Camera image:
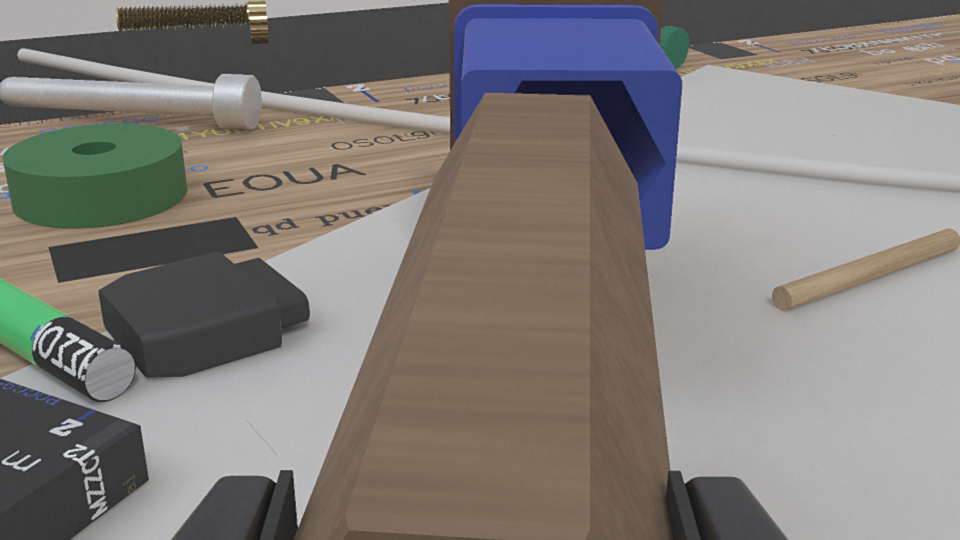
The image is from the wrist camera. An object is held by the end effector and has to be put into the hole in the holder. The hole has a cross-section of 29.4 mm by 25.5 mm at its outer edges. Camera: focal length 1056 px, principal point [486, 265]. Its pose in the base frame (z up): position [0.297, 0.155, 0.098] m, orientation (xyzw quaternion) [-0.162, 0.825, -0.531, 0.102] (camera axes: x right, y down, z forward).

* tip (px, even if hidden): [535, 178]
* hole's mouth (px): [568, 163]
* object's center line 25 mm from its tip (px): [525, 252]
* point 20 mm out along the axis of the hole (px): [580, 211]
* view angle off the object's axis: 20°
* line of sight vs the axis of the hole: 20°
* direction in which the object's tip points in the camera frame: [0.09, -0.42, 0.90]
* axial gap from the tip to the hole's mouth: 15.6 mm
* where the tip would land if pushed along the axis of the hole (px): [530, 142]
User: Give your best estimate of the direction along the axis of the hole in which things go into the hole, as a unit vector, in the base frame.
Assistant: [0.38, -0.93, 0.00]
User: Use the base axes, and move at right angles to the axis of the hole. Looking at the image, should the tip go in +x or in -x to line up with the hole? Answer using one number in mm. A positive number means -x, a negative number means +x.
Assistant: 5.4
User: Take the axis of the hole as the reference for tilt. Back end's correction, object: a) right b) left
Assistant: a
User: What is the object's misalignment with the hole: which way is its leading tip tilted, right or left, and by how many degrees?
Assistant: Right, 5 degrees
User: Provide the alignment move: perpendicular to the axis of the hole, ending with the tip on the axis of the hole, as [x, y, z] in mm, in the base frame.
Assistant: [-5.4, -2.2, -3.2]
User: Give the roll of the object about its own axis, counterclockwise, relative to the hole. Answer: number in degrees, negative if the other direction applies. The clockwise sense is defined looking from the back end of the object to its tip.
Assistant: 0
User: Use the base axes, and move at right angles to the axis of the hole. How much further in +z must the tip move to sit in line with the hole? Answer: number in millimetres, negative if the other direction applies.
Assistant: -3.2
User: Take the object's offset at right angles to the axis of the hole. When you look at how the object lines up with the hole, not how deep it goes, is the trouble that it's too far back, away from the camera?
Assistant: No
